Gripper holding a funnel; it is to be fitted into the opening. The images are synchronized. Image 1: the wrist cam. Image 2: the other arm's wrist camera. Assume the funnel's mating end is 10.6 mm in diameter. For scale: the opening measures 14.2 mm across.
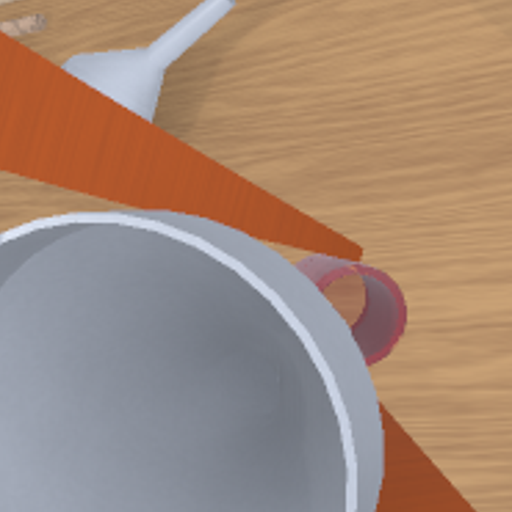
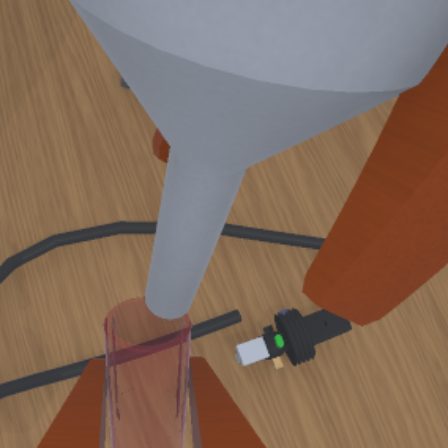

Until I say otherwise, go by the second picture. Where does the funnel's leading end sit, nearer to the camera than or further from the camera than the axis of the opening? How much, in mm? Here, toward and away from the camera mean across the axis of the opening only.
5 mm nearer
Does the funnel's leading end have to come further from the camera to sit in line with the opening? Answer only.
yes
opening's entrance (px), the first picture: [355, 317]
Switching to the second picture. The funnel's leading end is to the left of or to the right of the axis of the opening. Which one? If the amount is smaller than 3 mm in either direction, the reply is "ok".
right
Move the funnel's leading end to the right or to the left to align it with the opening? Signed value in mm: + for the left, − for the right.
4
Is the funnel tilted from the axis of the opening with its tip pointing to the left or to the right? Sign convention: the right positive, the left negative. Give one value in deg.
-7.5
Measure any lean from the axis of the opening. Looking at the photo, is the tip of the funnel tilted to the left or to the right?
To the left.
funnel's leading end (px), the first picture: [325, 339]
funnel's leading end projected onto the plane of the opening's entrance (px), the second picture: [167, 340]
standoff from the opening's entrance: 10 mm
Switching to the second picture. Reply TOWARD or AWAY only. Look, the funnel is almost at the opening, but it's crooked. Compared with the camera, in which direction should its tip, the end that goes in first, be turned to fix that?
TOWARD
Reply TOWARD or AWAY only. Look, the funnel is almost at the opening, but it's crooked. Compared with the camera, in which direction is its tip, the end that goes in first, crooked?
AWAY
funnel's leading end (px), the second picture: [168, 298]
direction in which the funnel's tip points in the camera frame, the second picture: [-0.12, 0.72, 0.68]
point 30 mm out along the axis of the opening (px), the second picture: [147, 185]
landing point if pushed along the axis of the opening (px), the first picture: [316, 330]
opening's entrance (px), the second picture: [147, 321]
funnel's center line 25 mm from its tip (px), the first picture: [275, 368]
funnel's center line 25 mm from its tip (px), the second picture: [193, 209]
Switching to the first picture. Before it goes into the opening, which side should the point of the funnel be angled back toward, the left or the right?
It should be angled back toward the left.
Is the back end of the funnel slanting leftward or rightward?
It slants leftward.
